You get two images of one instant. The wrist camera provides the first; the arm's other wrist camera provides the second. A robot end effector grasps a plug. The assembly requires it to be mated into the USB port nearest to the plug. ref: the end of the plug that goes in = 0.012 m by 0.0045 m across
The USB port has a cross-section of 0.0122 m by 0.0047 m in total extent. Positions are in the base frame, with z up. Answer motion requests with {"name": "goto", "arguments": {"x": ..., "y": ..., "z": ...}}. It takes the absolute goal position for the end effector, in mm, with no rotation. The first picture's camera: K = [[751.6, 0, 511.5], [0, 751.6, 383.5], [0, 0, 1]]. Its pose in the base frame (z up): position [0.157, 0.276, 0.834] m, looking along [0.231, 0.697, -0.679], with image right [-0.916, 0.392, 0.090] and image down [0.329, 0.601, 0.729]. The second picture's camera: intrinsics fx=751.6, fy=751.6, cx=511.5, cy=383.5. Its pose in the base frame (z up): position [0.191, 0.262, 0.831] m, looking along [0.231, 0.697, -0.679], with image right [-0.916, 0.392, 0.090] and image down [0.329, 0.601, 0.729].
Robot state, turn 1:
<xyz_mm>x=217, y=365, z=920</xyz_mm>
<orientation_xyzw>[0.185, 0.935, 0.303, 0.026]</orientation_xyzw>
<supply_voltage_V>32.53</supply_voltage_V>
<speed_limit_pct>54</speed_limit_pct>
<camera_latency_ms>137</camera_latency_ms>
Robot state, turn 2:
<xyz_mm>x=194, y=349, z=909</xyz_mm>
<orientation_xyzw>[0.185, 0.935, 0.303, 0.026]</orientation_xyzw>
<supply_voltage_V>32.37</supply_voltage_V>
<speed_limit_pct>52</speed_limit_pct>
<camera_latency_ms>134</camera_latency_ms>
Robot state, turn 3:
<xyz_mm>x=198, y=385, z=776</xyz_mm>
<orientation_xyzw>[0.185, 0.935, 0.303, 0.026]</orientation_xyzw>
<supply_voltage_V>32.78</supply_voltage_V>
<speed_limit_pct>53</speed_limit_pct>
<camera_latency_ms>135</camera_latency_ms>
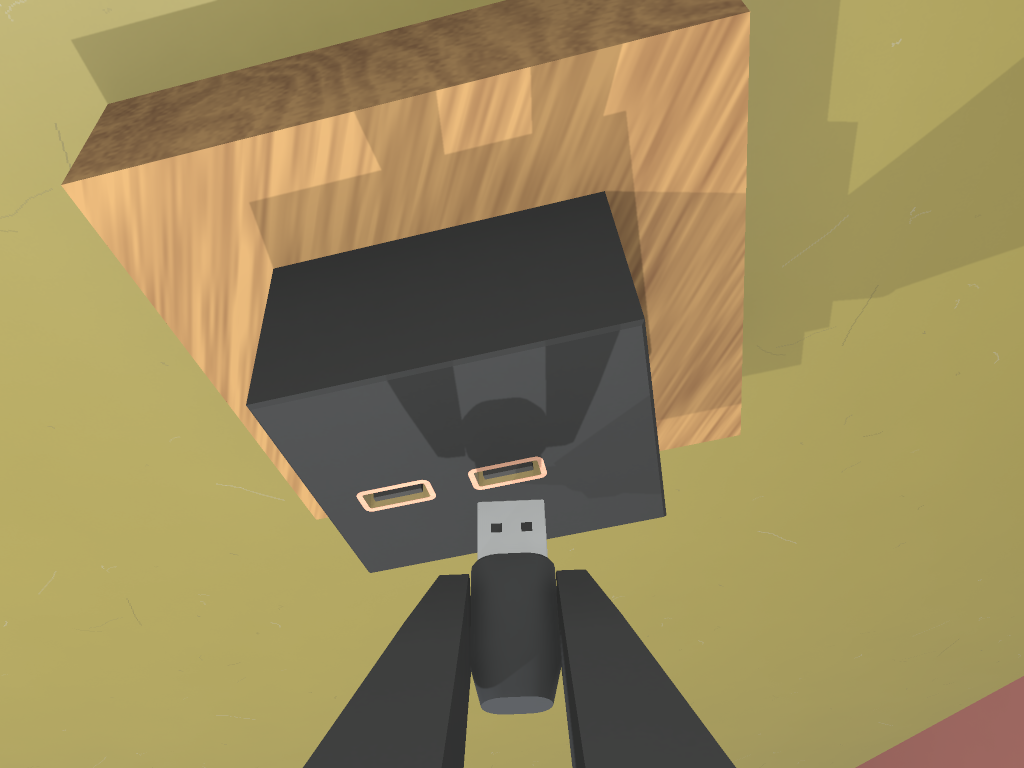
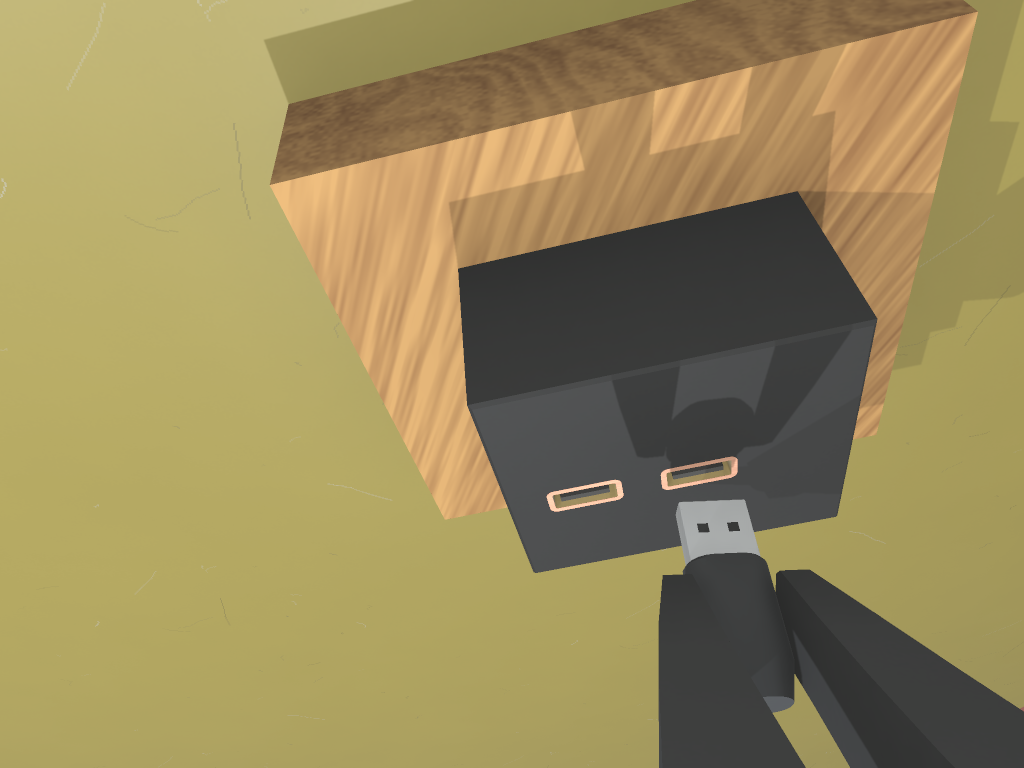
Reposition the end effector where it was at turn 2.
{"name": "goto", "arguments": {"x": 194, "y": 349, "z": 909}}

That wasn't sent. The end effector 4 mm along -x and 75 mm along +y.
{"name": "goto", "arguments": {"x": 194, "y": 460, "z": 776}}
